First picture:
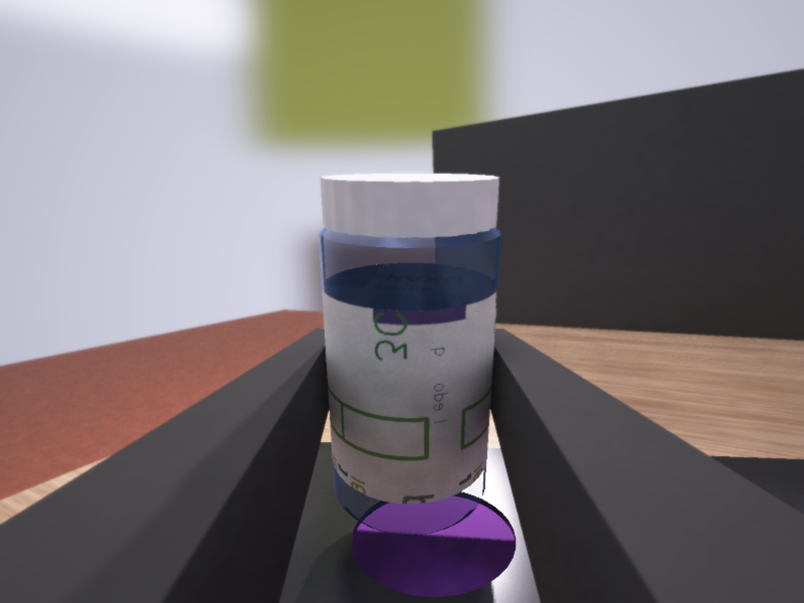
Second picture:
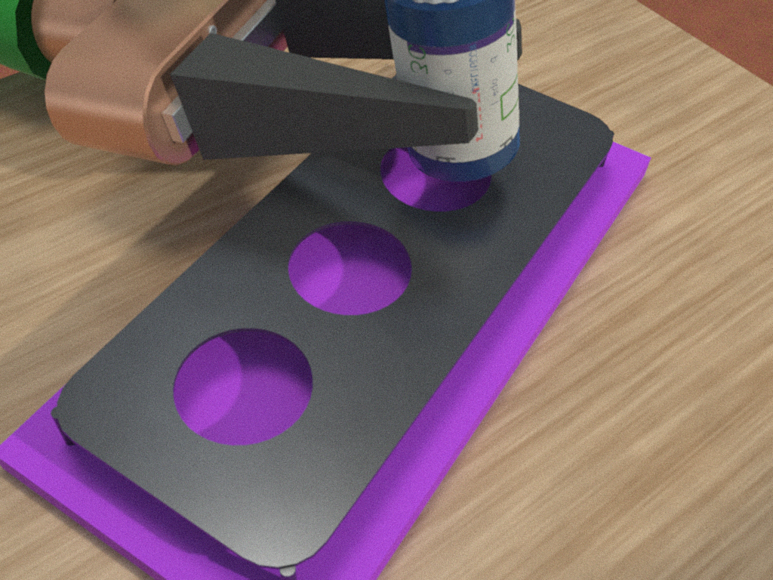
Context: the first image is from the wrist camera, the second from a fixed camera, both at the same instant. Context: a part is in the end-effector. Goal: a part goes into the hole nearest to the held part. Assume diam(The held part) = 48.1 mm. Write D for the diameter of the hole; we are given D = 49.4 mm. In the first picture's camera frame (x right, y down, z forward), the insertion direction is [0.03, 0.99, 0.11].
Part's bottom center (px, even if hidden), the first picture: (409, 479)
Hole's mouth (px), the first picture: (432, 532)
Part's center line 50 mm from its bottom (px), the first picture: (409, 335)
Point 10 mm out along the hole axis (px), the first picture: (431, 501)
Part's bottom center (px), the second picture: (463, 147)
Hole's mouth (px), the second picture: (435, 171)
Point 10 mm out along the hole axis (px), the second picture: (438, 154)
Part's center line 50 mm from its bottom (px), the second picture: (454, 47)
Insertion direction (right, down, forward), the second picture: [-0.04, 0.63, 0.78]
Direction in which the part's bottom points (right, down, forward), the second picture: [0.14, 0.66, 0.74]
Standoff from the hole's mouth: 12.3 mm
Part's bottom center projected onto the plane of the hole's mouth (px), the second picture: (460, 168)
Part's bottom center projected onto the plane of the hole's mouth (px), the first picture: (411, 515)
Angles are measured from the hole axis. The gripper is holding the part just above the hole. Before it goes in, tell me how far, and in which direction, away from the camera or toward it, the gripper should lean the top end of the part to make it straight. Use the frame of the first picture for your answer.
11 degrees, away from the camera
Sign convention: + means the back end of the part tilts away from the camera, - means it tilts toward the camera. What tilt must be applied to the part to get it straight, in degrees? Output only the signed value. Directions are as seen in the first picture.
+11
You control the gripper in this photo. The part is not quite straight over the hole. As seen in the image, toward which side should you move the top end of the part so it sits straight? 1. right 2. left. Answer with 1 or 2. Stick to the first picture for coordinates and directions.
2
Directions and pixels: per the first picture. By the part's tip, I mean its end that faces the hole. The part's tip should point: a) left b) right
b
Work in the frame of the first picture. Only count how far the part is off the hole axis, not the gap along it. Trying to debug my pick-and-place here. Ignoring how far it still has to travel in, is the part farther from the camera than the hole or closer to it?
Farther
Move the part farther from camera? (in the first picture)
No
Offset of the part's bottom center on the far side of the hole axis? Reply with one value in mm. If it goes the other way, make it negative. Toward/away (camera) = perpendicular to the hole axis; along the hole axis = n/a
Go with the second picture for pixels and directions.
3.7
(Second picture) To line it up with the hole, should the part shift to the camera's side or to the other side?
the camera's side
